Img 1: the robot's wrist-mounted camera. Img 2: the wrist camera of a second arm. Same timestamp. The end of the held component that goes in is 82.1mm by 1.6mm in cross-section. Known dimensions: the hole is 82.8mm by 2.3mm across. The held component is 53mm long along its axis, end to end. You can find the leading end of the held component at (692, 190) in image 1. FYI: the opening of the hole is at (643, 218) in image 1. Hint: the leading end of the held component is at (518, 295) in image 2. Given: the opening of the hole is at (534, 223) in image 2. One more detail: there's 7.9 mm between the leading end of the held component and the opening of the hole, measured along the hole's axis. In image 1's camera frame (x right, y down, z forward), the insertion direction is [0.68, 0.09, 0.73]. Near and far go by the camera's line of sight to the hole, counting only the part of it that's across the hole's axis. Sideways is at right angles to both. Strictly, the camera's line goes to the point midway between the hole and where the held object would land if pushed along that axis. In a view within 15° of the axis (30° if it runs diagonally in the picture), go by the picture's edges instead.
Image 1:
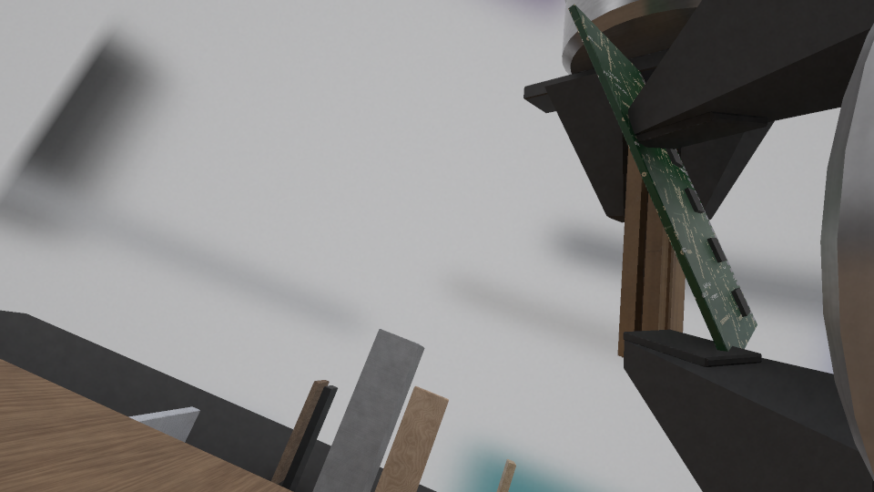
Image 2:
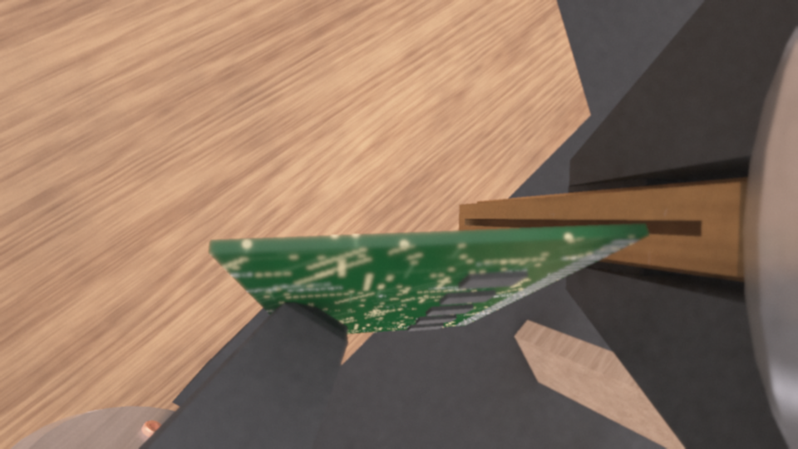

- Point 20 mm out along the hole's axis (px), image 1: (621, 209)
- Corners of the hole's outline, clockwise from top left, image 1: (645, 101), (653, 99), (641, 340), (633, 339)
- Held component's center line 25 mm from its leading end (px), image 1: (673, 182)
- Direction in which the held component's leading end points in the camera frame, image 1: [0.64, -0.01, 0.77]
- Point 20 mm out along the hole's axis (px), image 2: (457, 221)
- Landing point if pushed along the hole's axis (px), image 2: (549, 295)
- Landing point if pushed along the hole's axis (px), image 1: (698, 195)

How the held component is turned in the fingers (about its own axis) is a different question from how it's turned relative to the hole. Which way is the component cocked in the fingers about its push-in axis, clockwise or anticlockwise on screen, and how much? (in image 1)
anticlockwise, 23°

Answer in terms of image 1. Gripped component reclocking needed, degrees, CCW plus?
-23°

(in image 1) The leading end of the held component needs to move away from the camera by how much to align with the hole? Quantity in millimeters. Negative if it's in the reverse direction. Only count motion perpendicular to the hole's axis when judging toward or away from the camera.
+10.2

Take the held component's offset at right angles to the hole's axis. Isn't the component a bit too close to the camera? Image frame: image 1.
Yes

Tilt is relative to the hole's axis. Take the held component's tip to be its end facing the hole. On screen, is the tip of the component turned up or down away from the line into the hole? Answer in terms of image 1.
up

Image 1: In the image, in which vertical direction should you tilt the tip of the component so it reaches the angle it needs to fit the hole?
Down

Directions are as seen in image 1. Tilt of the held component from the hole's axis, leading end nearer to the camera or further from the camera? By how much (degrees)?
Further, 6°

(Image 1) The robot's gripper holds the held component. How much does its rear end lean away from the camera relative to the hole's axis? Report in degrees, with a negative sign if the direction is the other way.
-6

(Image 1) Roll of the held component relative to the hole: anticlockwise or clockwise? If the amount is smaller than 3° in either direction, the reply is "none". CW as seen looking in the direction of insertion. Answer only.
Anticlockwise

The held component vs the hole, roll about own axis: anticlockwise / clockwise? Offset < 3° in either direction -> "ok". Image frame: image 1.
Anticlockwise

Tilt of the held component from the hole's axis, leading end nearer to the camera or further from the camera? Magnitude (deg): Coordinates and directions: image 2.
Nearer, 6°
